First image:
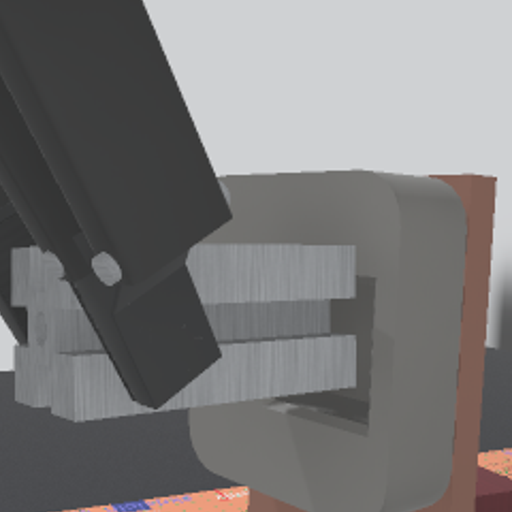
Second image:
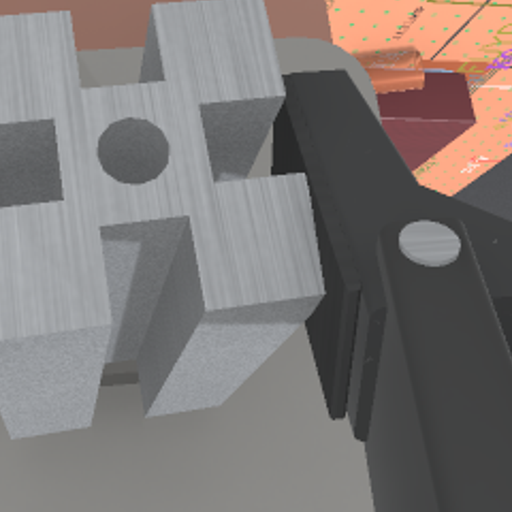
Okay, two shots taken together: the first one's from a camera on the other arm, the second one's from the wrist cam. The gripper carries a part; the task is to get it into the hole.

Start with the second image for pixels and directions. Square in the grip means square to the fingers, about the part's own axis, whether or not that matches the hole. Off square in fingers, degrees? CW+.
-4°

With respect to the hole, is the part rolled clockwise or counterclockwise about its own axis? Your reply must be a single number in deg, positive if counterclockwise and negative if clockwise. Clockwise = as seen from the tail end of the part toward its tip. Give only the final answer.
4

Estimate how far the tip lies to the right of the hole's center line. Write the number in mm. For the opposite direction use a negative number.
0.9

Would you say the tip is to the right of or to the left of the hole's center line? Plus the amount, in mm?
Right, 0.9 mm

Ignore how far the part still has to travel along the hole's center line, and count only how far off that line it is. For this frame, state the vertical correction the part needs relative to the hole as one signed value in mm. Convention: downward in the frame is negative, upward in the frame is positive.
+7.7 mm

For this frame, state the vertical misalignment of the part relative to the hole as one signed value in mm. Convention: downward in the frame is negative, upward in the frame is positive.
-7.7 mm

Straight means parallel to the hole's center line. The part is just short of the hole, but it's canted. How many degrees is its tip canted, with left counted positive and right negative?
+5°

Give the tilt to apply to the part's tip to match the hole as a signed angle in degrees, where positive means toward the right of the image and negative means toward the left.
+5°

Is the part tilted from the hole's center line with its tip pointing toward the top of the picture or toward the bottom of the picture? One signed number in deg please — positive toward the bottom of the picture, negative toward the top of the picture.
1
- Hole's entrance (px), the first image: (315, 347)
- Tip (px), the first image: (310, 314)
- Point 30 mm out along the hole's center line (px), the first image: (211, 357)
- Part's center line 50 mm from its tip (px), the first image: (107, 325)
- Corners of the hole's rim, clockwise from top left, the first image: (273, 276), (368, 286), (361, 426), (268, 400)
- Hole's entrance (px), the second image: (101, 271)
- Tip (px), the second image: (104, 318)
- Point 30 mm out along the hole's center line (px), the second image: (89, 207)
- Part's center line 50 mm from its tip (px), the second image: (124, 202)
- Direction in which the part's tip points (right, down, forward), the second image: [-0.13, 0.44, 0.89]
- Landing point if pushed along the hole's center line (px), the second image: (104, 321)
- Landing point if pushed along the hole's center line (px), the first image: (316, 313)
